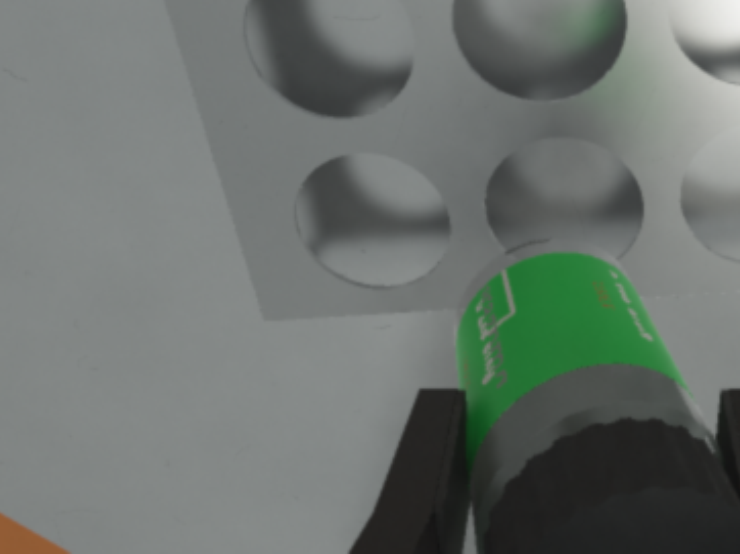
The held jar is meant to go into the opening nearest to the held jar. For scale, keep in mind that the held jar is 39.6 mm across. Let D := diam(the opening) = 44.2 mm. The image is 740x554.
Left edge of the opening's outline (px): (484, 200)

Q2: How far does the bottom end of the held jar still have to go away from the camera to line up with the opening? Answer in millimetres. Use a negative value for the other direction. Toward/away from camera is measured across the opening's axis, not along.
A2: 0.0

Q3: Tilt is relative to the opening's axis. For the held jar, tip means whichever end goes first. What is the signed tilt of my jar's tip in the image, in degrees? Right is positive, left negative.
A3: -15°

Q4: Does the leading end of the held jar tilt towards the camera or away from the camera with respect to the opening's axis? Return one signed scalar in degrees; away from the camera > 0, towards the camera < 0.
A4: 6

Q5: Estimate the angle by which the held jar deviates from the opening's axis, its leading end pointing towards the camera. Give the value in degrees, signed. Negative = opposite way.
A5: -6
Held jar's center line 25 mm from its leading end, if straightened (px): (533, 405)
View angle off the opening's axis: 32 deg
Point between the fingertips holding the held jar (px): (592, 436)
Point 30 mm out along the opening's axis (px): (555, 277)
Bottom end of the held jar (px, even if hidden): (545, 315)
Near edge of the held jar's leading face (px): (552, 241)
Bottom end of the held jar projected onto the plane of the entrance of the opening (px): (559, 209)
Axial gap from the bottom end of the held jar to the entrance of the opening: 43.3 mm
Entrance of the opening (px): (563, 210)
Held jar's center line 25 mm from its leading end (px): (570, 395)

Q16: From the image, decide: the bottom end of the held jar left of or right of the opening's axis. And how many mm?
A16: 1.1 mm left
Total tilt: 16 deg
